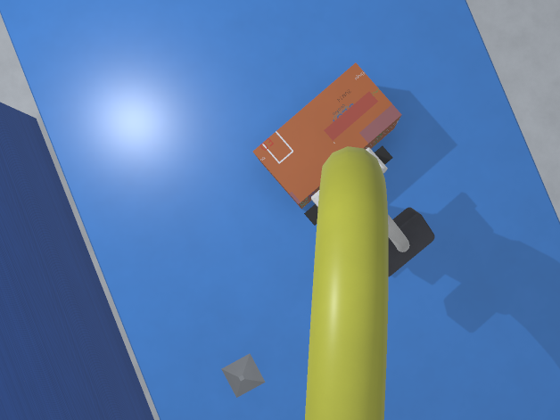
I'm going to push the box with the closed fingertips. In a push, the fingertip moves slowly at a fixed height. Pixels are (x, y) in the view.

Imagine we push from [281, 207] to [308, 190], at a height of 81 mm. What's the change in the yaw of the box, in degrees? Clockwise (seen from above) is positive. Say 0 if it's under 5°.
-8
